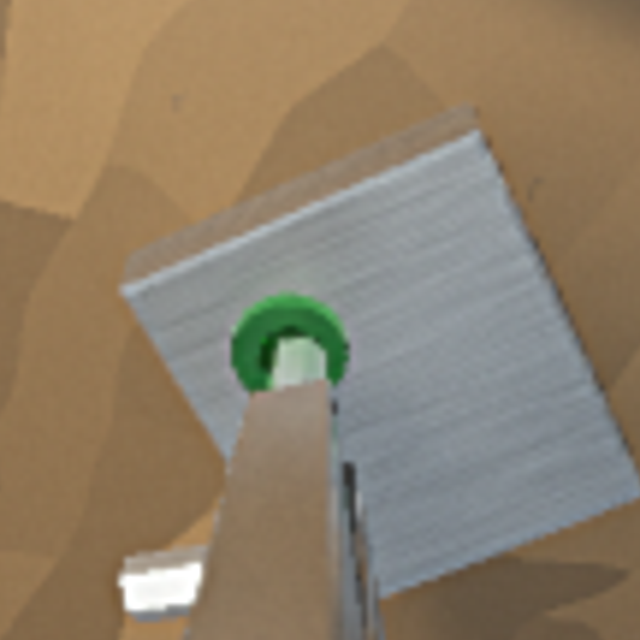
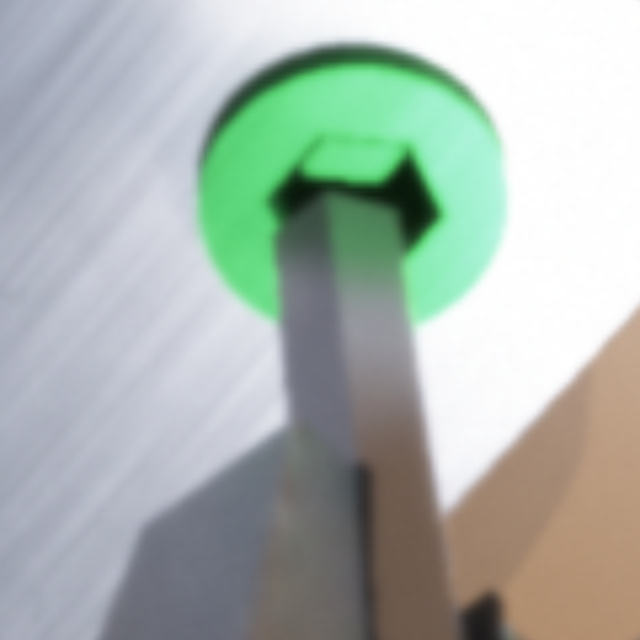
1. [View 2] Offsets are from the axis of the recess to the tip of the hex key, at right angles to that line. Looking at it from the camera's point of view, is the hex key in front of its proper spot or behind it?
behind

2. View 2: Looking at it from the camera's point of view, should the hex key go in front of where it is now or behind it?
front

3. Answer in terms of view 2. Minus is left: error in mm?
-0.9 mm

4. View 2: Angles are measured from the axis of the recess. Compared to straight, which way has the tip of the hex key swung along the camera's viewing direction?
Toward the camera

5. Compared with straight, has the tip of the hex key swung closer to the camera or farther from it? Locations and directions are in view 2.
closer

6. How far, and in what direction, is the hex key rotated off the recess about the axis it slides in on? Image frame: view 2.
13 degrees clockwise

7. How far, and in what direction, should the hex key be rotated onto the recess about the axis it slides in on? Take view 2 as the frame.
13 degrees counterclockwise

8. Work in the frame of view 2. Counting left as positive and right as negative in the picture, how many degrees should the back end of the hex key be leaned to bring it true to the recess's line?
2°

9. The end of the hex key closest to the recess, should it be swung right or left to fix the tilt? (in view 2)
It should be swung right.
